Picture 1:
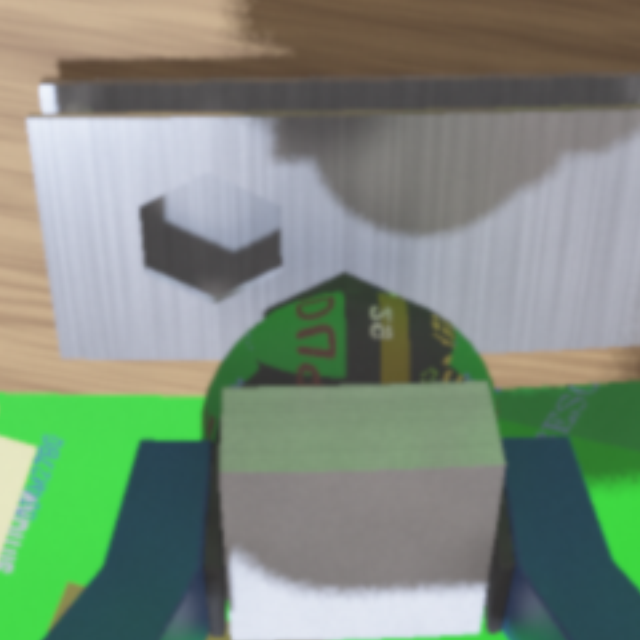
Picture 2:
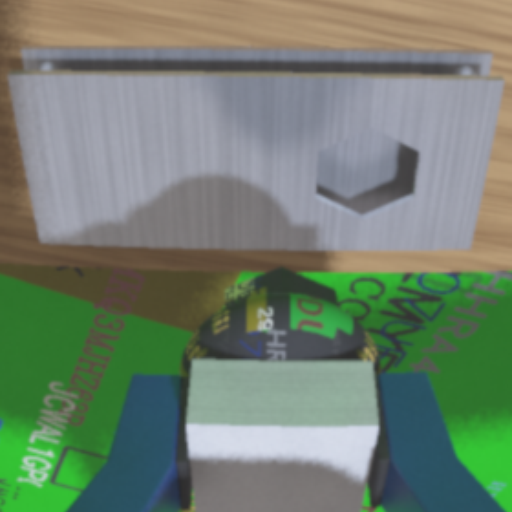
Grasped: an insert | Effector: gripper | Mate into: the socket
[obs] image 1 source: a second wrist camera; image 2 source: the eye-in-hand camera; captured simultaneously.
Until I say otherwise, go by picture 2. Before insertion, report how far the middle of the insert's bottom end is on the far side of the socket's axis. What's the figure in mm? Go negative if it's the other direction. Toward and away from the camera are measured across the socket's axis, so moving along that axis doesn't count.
+4.7
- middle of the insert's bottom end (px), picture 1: (343, 340)
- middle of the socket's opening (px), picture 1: (211, 240)
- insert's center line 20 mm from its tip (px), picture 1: (351, 451)
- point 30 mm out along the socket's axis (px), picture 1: (201, 371)
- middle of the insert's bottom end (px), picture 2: (280, 308)
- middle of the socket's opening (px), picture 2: (367, 175)
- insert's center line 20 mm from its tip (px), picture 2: (280, 393)
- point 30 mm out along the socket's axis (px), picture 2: (381, 275)
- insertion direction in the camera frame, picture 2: [0.03, -0.54, 0.84]
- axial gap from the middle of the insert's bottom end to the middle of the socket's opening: 32.0 mm
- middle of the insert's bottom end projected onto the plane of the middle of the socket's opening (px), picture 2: (279, 199)
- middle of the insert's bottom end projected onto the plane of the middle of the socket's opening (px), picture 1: (332, 202)
